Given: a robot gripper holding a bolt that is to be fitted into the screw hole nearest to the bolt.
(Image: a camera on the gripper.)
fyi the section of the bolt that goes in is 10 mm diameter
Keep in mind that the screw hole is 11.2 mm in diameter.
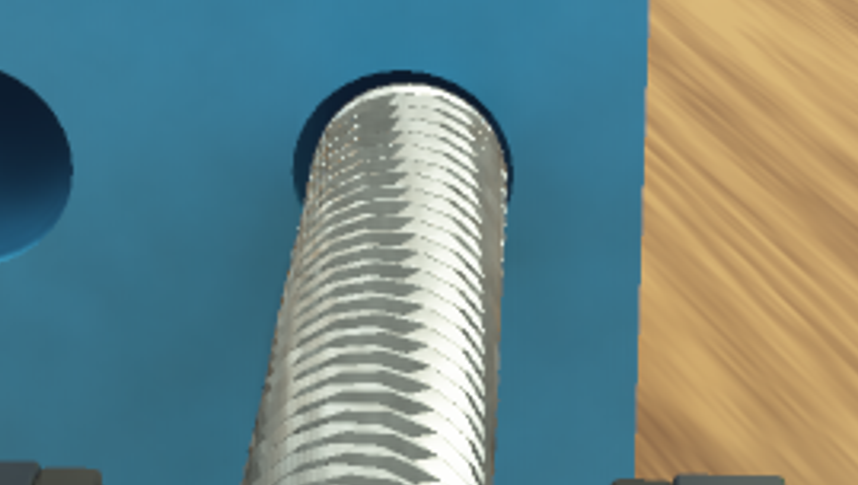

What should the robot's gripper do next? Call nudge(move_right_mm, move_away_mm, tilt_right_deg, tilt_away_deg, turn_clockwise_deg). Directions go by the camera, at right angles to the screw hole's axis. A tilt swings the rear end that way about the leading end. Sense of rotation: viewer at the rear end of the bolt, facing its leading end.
nudge(-0.3, 0.3, 0, 0, 0)

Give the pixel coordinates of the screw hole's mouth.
(402, 173)

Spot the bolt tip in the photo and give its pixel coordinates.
(409, 170)

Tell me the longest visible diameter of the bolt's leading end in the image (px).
190 px

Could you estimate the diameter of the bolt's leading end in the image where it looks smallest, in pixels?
175 px

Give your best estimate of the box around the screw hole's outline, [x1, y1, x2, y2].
[293, 71, 512, 274]

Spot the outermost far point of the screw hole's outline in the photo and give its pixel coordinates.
(389, 273)

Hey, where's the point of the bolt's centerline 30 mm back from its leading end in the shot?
(373, 452)

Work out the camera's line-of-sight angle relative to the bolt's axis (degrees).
23 deg

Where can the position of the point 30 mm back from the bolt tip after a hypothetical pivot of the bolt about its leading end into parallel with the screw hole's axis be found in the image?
(373, 452)

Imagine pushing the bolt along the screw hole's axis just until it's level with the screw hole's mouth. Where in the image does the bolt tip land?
(409, 169)
